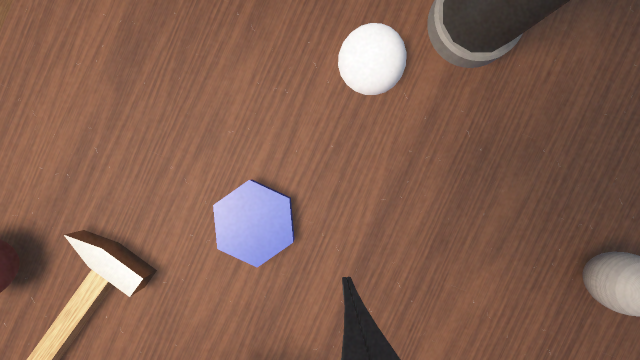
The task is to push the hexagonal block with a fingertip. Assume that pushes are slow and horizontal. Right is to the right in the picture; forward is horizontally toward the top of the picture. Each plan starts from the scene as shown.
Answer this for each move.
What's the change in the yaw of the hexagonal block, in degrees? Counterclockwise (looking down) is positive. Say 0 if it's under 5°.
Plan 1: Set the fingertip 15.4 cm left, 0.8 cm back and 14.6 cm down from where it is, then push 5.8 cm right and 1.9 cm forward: -13
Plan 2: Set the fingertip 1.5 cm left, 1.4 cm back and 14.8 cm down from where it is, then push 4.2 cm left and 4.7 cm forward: 18
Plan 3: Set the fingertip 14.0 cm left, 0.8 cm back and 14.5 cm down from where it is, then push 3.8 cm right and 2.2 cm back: 18
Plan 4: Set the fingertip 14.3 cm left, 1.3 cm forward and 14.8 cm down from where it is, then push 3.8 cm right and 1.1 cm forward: -15
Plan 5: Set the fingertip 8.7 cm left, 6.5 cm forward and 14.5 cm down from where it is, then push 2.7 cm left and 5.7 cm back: 21
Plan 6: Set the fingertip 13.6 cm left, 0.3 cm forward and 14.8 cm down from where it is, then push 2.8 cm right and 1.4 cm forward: -13
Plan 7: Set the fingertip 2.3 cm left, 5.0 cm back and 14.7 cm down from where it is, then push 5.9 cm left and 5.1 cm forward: 0
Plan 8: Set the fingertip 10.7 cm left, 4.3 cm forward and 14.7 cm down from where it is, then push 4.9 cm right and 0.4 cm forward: -11
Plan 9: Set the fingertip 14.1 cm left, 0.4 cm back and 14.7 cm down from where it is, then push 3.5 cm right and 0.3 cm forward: 0
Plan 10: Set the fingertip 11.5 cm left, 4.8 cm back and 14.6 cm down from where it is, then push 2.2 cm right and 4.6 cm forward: -12
